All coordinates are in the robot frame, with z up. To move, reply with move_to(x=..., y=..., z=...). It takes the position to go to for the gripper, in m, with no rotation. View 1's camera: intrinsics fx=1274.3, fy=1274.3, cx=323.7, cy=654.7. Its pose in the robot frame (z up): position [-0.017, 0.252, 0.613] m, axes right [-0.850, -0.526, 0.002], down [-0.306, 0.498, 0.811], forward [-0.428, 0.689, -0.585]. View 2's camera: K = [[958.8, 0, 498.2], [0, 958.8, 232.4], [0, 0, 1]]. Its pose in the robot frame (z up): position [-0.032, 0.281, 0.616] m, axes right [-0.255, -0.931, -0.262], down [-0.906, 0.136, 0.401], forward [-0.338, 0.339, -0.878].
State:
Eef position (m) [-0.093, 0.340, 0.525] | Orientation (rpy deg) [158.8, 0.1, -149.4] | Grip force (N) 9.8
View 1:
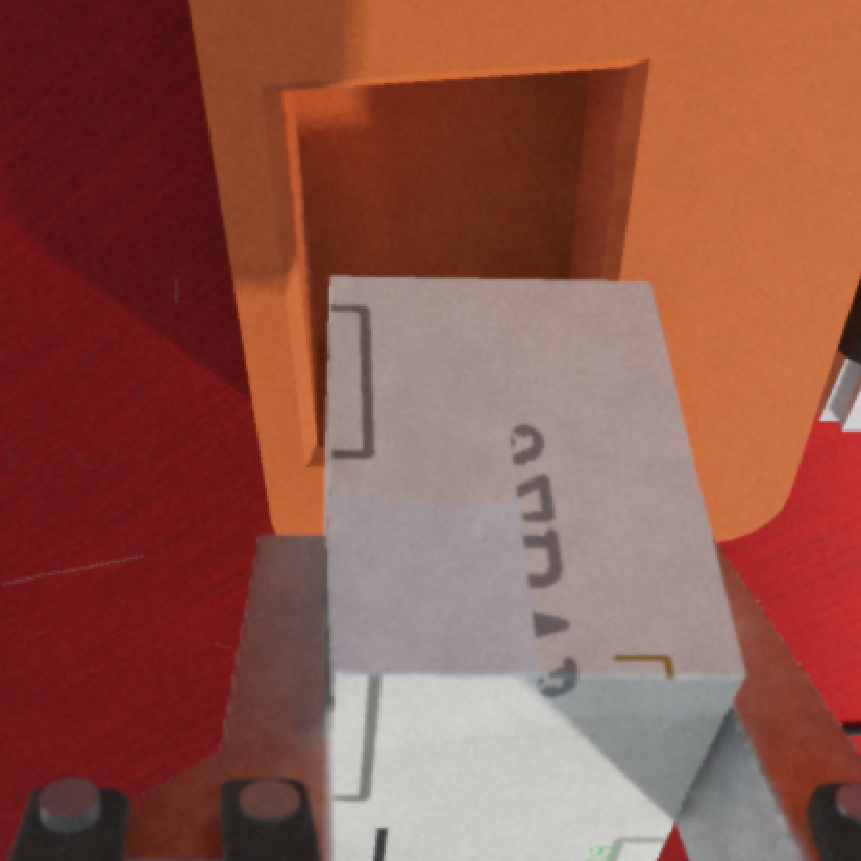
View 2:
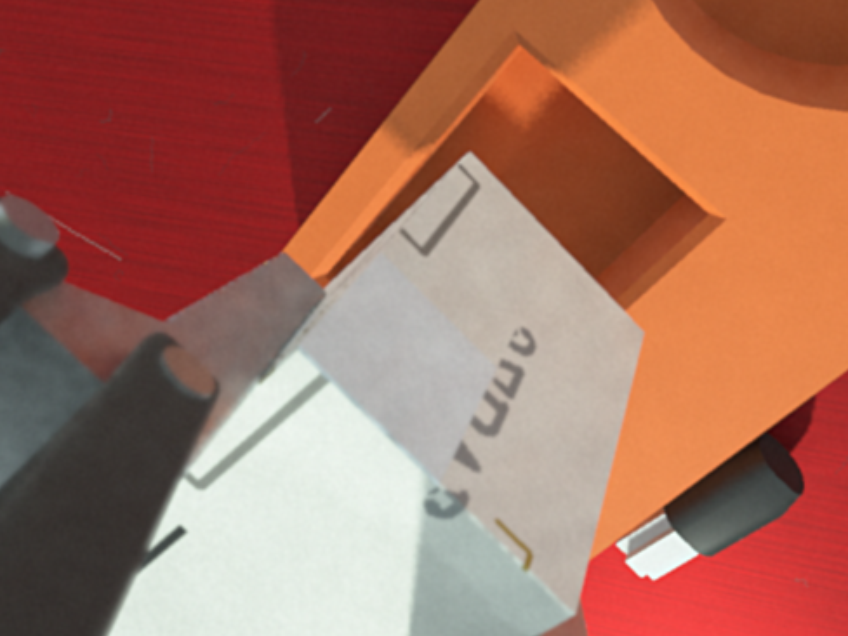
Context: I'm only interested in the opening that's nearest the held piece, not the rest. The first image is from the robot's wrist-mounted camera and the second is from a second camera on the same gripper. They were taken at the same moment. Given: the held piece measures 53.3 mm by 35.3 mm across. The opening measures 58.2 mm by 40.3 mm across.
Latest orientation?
[158.8, 0.1, -149.4]
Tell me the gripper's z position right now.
0.525 m
